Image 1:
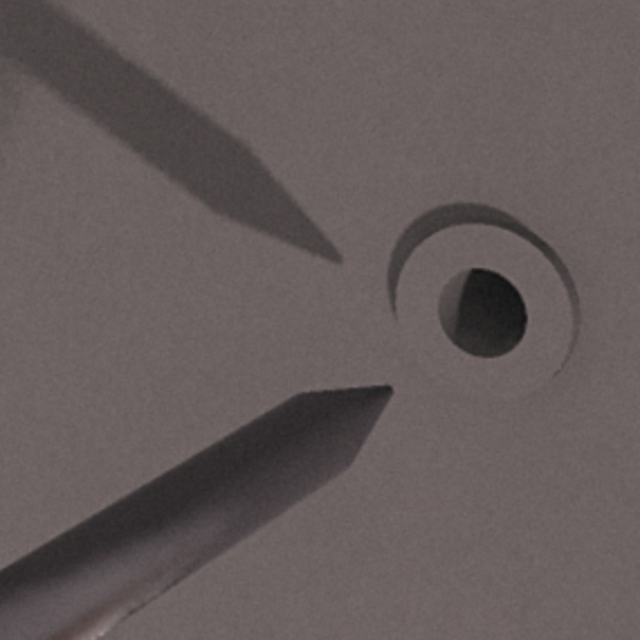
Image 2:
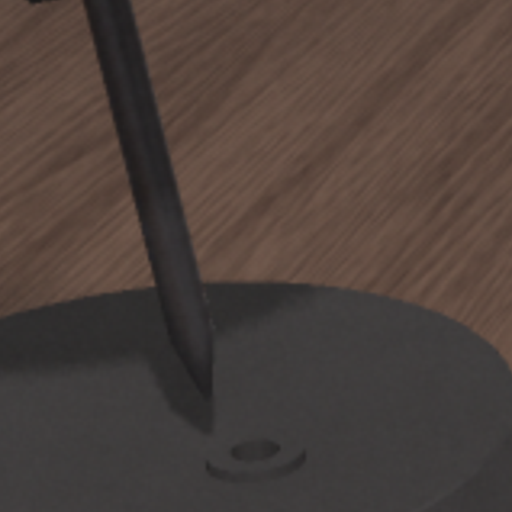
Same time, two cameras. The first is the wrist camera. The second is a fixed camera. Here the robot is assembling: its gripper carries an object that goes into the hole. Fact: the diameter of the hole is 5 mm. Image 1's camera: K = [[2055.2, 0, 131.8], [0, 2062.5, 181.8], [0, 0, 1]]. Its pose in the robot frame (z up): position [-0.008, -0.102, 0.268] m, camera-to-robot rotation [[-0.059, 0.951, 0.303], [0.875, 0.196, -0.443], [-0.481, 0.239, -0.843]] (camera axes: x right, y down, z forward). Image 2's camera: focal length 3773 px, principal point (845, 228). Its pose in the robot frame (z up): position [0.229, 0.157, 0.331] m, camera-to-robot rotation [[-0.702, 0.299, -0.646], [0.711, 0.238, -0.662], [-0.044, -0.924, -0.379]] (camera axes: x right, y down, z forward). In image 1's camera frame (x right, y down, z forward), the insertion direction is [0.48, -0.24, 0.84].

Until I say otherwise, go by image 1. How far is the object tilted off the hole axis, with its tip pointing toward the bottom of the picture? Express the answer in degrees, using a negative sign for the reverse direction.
-2
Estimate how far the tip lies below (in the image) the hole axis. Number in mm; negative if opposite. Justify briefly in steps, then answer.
Tip at (388, 390), hole at (482, 313)
Gap along the axis ≈ 6.0 mm
Pushed straight in, it lands at (429, 354)
Its miss has a component of 50.1 px toward the bottom of the picture
Scale that way ≈ 17.44 px/mm
Offset = 50.1 / 17.44 = 2.9 mm
Answer: 2.9
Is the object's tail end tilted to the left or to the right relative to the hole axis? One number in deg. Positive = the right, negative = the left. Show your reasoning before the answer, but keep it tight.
Tip at (388, 390)
30 mm back along its center line: (12, 627)
If it were straight, that would be at (106, 634)
The difference has a component of 102.3 px to the left
At about 21.91 px/mm, that's 102.3 / 21.91 = 4.7 mm
Its tail end leans asin(4.7 / 30) = 9° that way, so its tip points to the right
Answer: -9
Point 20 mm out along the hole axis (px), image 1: (334, 442)
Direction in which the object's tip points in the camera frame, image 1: [0.61, -0.25, 0.75]
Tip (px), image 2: (208, 399)
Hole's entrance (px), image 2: (254, 450)
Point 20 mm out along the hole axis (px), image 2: (234, 268)
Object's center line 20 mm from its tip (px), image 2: (160, 212)
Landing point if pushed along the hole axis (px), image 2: (214, 453)
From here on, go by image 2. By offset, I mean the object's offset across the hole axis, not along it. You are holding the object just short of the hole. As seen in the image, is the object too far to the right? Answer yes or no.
No
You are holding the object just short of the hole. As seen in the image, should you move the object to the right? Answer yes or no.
Yes
